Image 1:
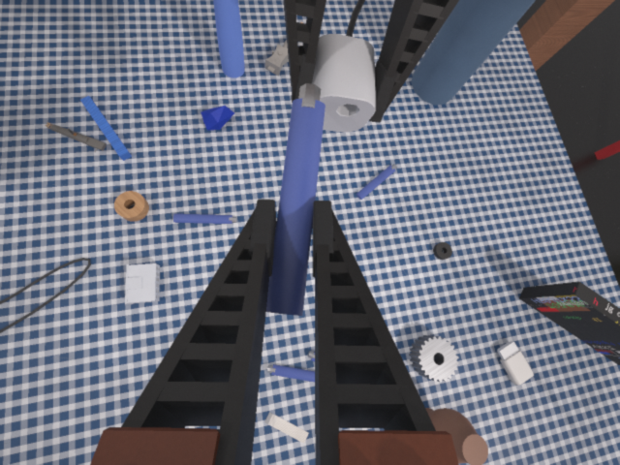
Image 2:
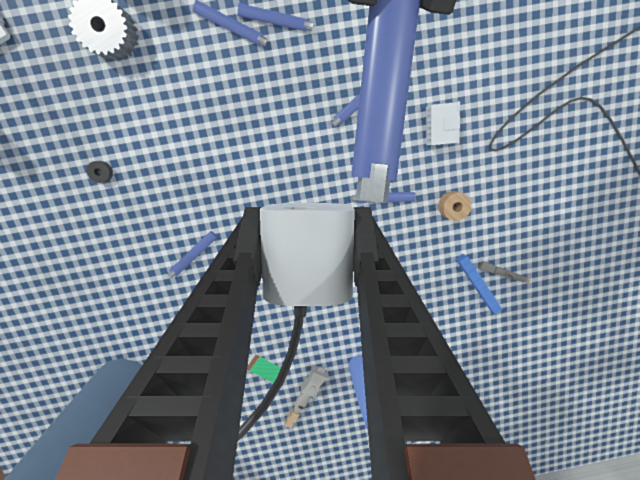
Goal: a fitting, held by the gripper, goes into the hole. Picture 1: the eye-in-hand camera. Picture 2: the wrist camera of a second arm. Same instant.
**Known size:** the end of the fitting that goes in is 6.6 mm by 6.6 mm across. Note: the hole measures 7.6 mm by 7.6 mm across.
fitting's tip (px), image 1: (310, 90)
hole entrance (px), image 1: (347, 110)
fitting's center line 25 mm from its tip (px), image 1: (301, 162)
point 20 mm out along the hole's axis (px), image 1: (348, 161)
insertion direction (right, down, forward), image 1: [0.02, -0.98, 0.18]
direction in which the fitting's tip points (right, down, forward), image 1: [0.11, -0.97, 0.19]
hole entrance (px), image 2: (299, 207)
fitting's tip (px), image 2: (371, 201)
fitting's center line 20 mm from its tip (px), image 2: (382, 107)
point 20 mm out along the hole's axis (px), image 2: (298, 128)
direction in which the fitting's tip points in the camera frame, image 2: [-0.09, 0.98, 0.18]
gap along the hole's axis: 0.0026 m
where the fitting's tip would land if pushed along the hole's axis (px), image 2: (371, 212)
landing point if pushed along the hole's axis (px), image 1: (310, 82)
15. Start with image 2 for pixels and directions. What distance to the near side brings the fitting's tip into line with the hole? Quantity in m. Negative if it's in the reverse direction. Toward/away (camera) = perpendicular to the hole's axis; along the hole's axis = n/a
-0.0116
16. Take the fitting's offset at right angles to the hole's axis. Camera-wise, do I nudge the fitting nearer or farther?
farther
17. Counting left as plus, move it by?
17.5 mm
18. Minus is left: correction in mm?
-17.5 mm
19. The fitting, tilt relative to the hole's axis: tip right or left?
left
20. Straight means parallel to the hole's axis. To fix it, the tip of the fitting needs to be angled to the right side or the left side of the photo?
It needs to be angled to the right side.
